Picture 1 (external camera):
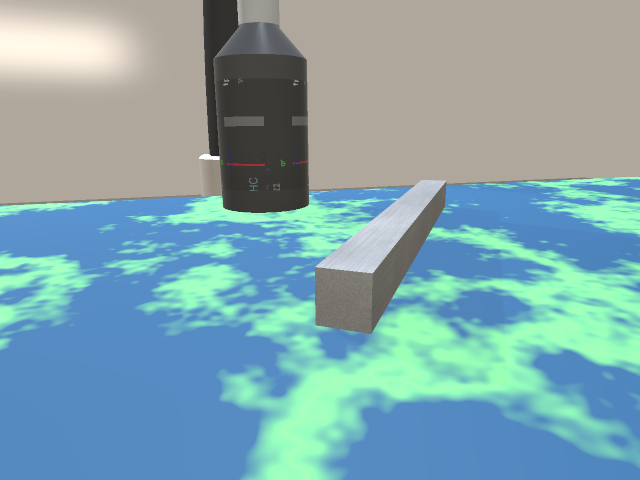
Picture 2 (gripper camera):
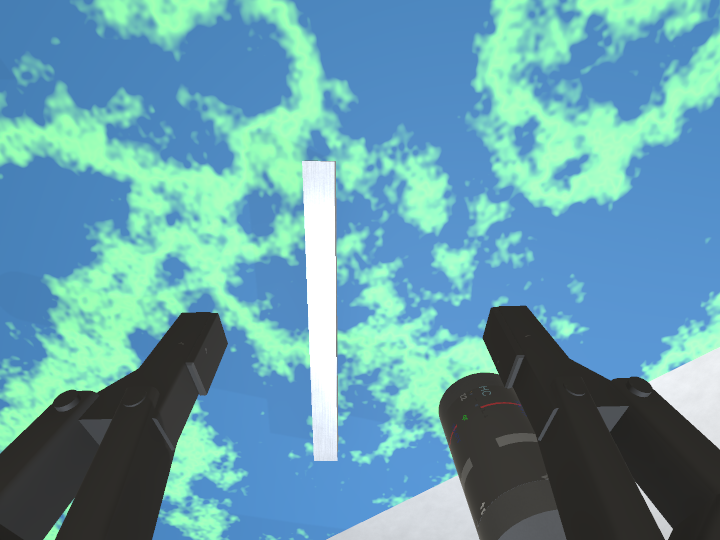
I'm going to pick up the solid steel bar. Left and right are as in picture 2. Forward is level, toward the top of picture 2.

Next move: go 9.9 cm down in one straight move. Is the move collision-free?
Yes.
